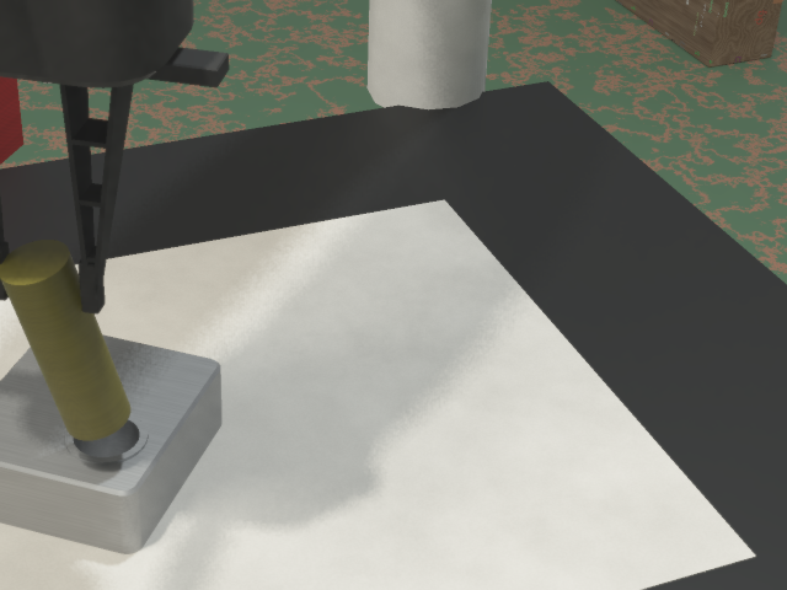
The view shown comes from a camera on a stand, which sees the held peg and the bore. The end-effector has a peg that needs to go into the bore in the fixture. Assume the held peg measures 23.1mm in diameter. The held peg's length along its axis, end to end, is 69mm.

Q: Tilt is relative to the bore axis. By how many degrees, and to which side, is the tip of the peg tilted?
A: 13° to the right
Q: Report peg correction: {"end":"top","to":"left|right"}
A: {"end":"top","to":"right"}
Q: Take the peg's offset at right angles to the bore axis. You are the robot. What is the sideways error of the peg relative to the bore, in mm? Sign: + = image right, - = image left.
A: -2.2 mm
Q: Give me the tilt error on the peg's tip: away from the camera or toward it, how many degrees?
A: Away from the camera, 3°
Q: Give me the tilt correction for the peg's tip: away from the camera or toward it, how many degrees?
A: Toward the camera, 3°
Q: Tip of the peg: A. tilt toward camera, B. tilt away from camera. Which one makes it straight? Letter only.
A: A
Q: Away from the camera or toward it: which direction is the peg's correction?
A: Away from the camera.
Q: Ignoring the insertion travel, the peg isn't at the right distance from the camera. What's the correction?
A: Move it farther from the camera.
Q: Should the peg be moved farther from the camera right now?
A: Yes
